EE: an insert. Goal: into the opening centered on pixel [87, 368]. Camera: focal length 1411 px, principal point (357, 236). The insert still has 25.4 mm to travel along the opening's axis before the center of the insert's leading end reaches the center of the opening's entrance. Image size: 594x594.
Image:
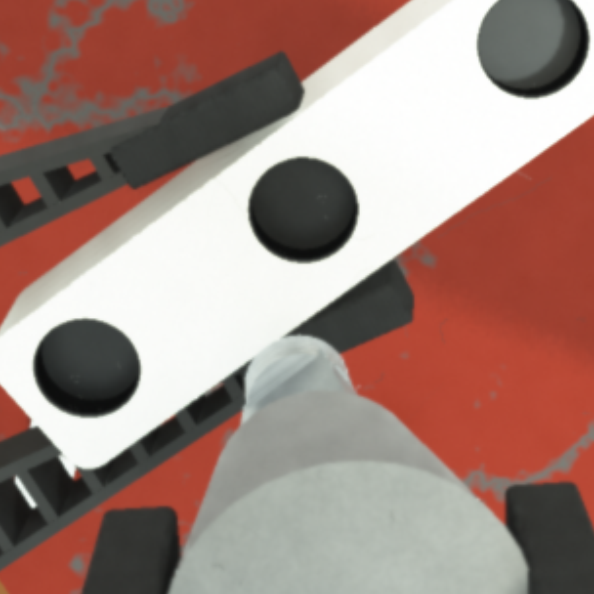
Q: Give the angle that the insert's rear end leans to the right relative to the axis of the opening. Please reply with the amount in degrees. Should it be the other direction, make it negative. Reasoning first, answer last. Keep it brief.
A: Tip at (296, 383)
50 mm back along its center line: (323, 507)
If it were straight, that would be at (294, 523)
The difference has a component of 24.6 px to the right
At about 7.02 px/mm, that's 24.6 / 7.02 = 3.5 mm
Its rear end leans asin(3.5 / 50) = 4° that way, so its tip points to the left
Answer: 4

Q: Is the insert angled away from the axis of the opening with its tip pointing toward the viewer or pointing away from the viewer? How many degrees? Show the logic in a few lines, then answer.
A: Tip at (296, 383)
50 mm back along its center line: (323, 507)
If it were straight, that would be at (294, 523)
The difference has a component of 20.2 px toward the viewer
At about 6.37 px/mm, that's 20.2 / 6.37 = 3.2 mm
Its rear end leans asin(3.2 / 50) = 4° that way, so its tip points away from the viewer
Answer: away, 4°

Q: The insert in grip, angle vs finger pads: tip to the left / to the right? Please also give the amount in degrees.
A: left, 5°

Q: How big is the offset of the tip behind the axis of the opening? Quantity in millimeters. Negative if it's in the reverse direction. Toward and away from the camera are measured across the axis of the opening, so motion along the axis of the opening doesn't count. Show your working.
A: Tip at (296, 383), opening at (87, 368)
Gap along the axis ≈ 25.4 mm
Pushed straight in, it lands at (297, 331)
Its miss has a component of 76.9 px toward the viewer
Scale that way ≈ 4.82 px/mm
Offset = 76.9 / 4.82 = 16.0 mm
Answer: -16.0

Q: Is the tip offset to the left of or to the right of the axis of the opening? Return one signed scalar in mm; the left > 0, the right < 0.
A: -38.2

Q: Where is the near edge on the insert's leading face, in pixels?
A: (306, 337)

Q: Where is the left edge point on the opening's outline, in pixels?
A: (35, 358)

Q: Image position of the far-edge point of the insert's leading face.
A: (286, 428)

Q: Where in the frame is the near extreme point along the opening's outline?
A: (95, 321)

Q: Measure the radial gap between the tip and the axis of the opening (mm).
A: 41.4 mm
